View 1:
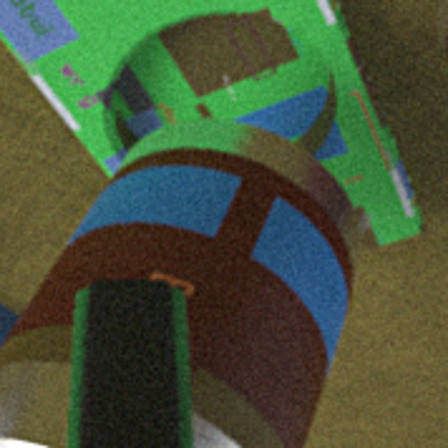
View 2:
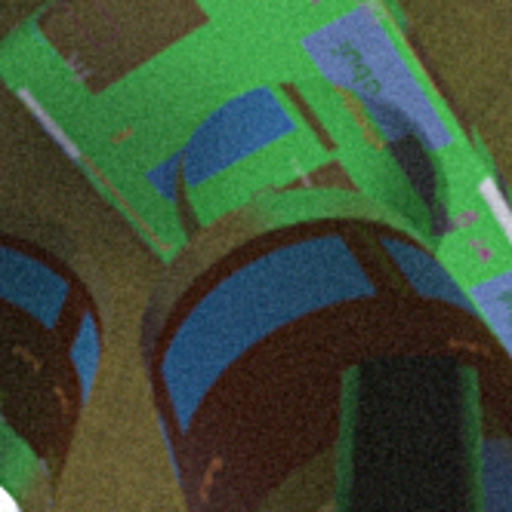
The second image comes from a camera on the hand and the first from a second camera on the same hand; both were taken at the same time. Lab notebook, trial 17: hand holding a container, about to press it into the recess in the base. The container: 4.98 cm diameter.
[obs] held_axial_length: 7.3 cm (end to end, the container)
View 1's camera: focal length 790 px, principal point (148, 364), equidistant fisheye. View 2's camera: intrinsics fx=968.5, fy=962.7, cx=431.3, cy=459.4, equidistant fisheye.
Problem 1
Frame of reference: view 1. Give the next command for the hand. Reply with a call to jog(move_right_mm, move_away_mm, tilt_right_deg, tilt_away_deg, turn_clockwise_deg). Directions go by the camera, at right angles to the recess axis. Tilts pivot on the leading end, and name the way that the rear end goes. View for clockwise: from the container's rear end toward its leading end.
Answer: jog(-0.1, 0.2, 21, 5, 0)
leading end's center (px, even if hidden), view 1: (238, 221)
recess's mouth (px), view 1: (225, 115)
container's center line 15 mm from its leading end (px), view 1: (213, 274)
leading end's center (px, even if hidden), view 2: (288, 317)
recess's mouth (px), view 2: (304, 207)
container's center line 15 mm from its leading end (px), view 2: (317, 373)
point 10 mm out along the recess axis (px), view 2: (300, 234)
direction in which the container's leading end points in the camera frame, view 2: [-0.39, -0.67, 0.63]
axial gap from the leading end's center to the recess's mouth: 34.6 mm
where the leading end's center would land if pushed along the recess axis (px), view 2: (304, 207)
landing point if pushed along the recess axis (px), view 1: (226, 115)
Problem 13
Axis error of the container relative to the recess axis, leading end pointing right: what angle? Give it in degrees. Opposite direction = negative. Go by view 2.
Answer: -21.3
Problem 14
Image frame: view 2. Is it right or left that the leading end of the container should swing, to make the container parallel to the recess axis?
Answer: right
